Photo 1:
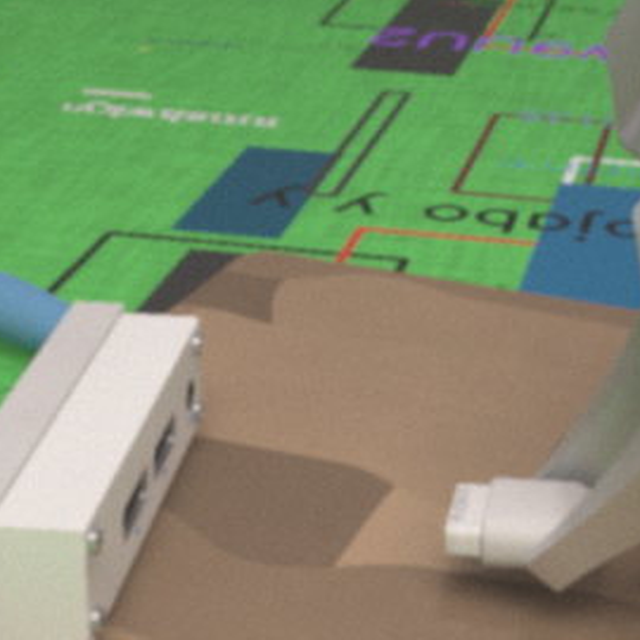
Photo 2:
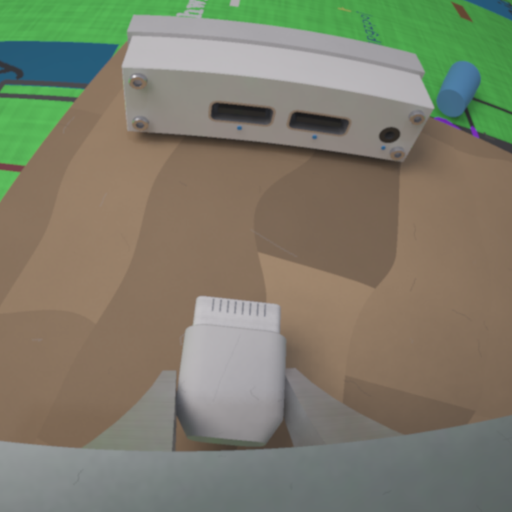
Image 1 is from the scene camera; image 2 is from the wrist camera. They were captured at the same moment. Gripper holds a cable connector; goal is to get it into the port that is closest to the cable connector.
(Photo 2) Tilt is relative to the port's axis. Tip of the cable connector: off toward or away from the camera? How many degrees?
Away, 2°

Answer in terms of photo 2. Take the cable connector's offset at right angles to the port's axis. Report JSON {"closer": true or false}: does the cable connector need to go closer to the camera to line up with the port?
{"closer": false}

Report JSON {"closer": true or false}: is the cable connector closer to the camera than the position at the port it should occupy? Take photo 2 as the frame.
{"closer": true}

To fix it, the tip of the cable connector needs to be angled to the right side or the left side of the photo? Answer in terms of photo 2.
It needs to be angled to the left side.

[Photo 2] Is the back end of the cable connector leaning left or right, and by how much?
Left, 3°
